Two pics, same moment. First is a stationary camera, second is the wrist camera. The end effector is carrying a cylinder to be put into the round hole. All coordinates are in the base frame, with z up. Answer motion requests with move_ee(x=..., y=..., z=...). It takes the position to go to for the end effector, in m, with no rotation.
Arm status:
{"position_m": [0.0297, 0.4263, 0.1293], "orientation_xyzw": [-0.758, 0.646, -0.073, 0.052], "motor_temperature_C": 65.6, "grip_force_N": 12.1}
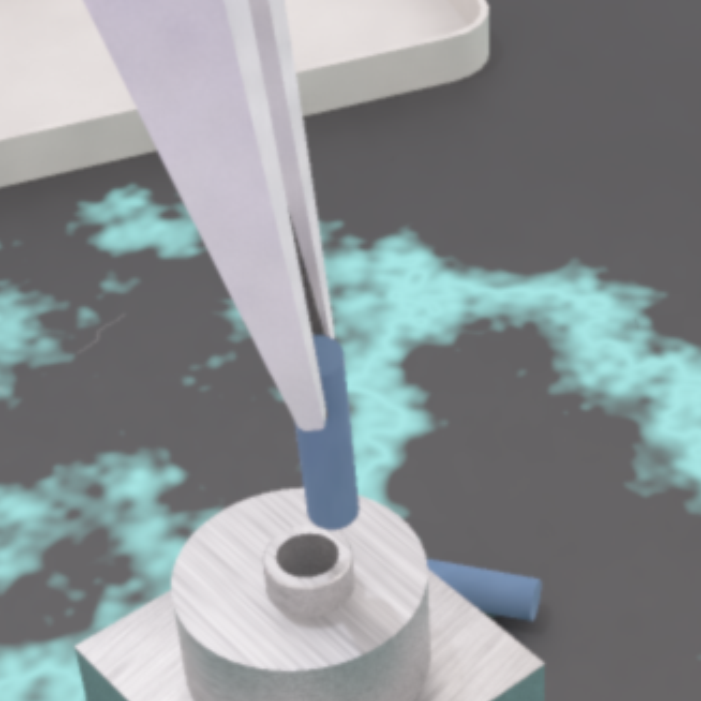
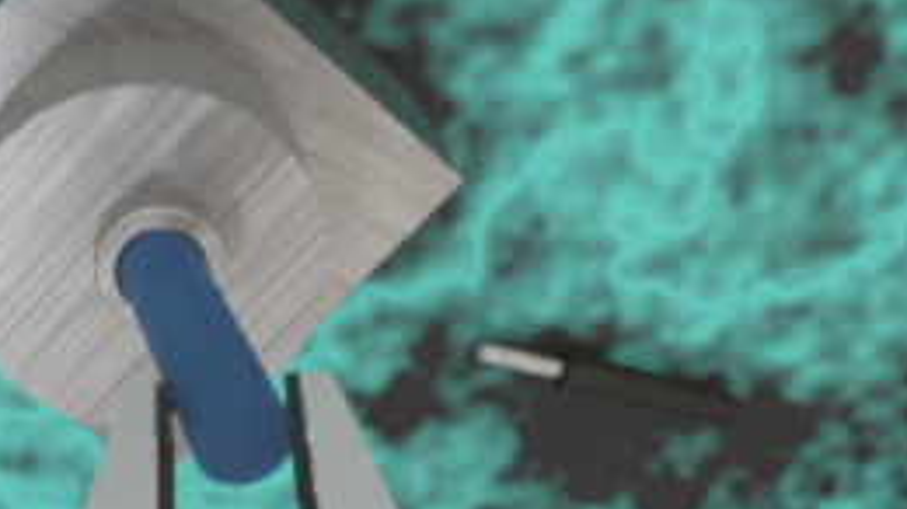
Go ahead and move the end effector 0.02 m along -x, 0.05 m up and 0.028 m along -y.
move_ee(x=0.0097, y=0.3983, z=0.1793)
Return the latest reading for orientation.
[-0.758, 0.646, -0.073, 0.052]
